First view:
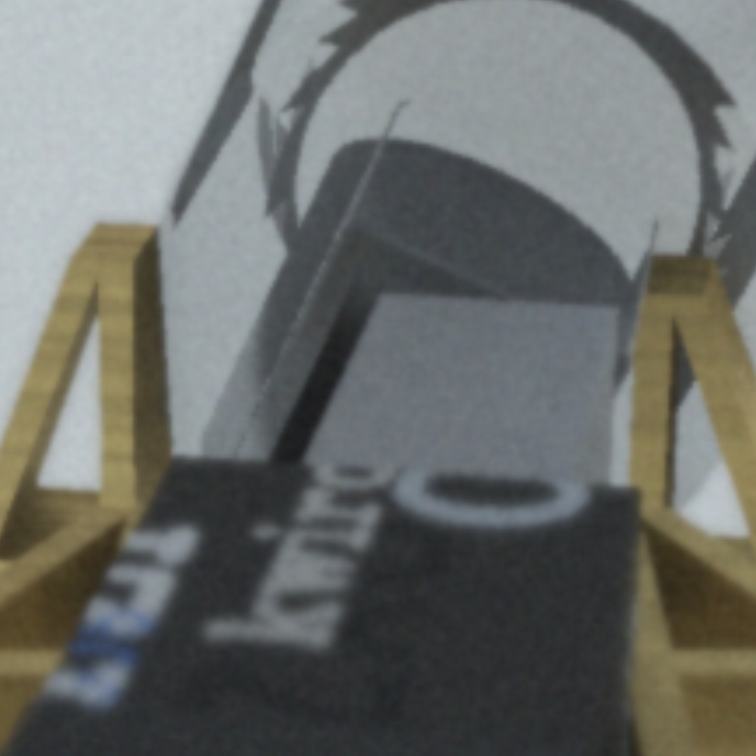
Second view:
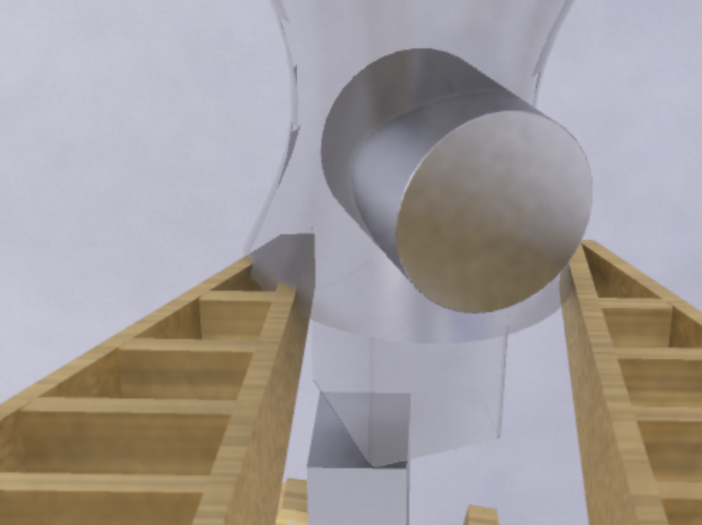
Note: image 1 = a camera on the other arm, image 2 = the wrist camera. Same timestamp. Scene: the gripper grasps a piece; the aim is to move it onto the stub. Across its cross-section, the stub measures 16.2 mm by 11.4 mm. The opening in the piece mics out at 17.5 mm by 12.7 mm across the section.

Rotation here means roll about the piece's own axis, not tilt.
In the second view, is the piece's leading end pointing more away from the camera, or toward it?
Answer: away
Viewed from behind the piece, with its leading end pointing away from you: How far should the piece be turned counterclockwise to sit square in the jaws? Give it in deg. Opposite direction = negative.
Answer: -24
